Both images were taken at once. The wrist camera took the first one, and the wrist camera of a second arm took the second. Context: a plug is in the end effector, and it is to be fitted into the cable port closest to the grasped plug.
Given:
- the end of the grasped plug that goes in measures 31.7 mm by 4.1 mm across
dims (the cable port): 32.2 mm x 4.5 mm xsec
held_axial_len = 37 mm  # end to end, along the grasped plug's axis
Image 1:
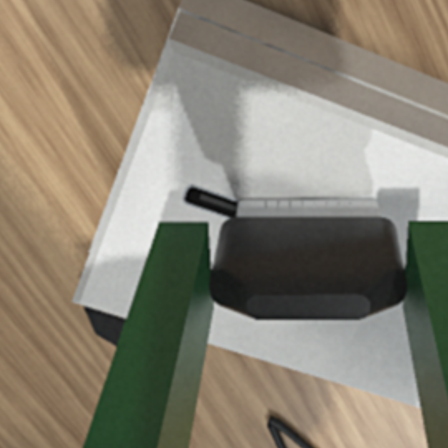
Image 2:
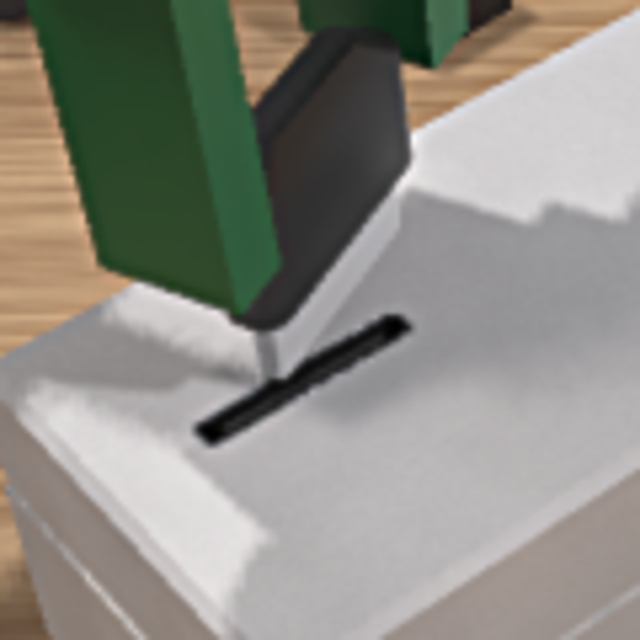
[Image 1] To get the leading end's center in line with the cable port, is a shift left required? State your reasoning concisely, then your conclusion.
Leading end at [308, 207], cable port at [252, 216]
Gap along the axis ≈ 2.3 mm
Pushed straight in, it lands at [307, 202]
Its miss has a component of 55.9 px right
Scale that way ≈ 4.35 px/mm
Offset = 55.9 / 4.35 = 12.9 mm
=> Yes
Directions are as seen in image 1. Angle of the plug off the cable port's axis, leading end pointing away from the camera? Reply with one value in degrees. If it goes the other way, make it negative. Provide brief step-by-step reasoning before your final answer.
If it were straight, the plug would be seen about 29° from end-on
It's seen about 30° from end-on
Its tail end leans 30 - 29 = 1° away from the camera, so its leading end points towards the camera
=> -1
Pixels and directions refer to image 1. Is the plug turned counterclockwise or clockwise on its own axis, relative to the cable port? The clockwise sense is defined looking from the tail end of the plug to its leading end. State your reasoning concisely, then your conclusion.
Across its leading end, its midline runs from [238, 207] to [378, 207]
Matched to the cable port, that would run from [243, 183] to [371, 231]
So it's rolled about 23° counterclockwise
=> Counterclockwise
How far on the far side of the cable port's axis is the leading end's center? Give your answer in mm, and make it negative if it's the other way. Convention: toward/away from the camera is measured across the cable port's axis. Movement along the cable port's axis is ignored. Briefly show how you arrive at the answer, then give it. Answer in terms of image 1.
Image 1: leading end at [308, 207], cable port at [252, 216]
Image 2: leading end at [332, 295], cable port at [304, 377]
Let g be the gap along the axis, d the offset away from image 1's camera, and s the offset to the right in image 1
s ≈ 12.9 mm
In image 1 it looks -2.3 mm out along the axis: 0.49 g + 0.87 d - 0.06 s = -2.3
In image 2 it looks 10.1 mm out along the axis: 0.71 g - 0.43 d + 0.56 s = 10.1
Solving: g = 2.2 mm, d = -3.0 mm
=> -3.0
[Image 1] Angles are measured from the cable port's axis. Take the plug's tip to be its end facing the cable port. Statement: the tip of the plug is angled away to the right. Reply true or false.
true
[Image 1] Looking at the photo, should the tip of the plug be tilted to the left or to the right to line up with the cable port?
To the left.
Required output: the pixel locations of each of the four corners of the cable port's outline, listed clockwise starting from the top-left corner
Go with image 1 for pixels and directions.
[189, 184], [320, 230], [312, 246], [182, 201]
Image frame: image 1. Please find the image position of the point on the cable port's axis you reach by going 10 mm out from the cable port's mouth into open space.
[251, 238]
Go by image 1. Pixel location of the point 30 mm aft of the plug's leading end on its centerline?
[308, 284]
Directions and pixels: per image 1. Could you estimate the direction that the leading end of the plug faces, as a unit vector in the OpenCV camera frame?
[-0.01, -0.44, 0.90]
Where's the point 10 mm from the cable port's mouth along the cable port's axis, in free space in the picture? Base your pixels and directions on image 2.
[296, 322]
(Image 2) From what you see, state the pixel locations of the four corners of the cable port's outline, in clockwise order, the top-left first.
[191, 428], [393, 310], [414, 328], [211, 448]
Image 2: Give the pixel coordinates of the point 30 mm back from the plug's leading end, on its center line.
[303, 129]
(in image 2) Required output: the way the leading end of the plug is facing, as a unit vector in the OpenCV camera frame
[0.07, 0.70, 0.71]
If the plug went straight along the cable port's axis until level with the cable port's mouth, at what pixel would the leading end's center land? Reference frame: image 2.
[334, 308]
